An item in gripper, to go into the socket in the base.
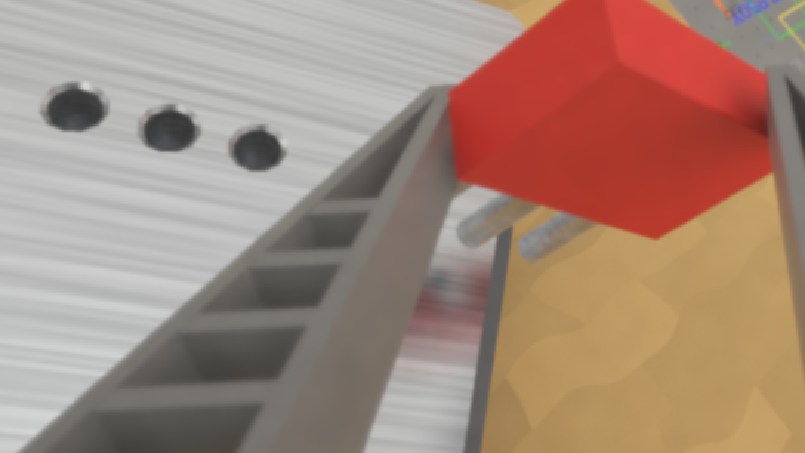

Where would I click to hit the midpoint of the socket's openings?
(169, 127)
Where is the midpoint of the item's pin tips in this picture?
(468, 234)
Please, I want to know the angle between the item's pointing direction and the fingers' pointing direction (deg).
83°
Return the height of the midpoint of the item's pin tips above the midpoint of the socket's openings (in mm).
10.7 mm
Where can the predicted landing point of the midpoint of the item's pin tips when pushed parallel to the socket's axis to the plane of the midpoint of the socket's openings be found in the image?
(452, 259)
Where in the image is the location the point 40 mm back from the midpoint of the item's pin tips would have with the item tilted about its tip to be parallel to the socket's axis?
(555, 107)
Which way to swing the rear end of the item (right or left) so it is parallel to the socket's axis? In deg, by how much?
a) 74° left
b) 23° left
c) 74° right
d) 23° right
b
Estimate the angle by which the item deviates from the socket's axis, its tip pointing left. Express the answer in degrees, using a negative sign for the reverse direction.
23
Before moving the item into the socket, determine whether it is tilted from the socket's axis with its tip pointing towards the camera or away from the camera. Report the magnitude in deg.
Towards, 13°
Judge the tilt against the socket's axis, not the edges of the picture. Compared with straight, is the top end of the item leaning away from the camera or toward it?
Away
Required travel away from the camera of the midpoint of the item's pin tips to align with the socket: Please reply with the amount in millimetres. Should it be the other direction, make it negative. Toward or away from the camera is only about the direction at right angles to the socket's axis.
11.6
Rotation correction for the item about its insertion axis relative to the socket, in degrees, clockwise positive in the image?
+11
